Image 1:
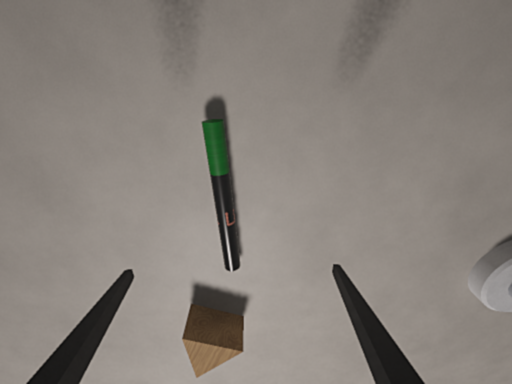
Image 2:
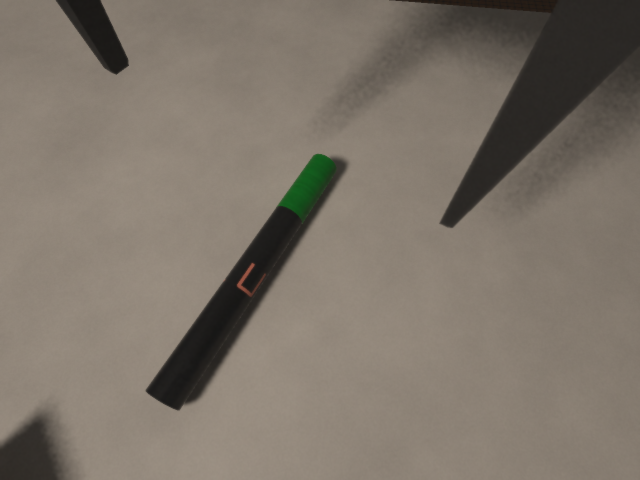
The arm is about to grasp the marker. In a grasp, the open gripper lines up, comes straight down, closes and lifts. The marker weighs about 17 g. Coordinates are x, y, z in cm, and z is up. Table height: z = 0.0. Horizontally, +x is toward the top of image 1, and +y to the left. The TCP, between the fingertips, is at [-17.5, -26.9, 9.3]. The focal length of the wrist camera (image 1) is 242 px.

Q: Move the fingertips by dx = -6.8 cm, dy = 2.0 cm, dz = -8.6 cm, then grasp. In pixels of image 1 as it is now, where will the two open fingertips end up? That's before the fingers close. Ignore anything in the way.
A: [165, 259] and [275, 256]

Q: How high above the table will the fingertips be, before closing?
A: 0.7 cm

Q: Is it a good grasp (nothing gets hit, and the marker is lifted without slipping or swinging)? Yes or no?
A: Yes
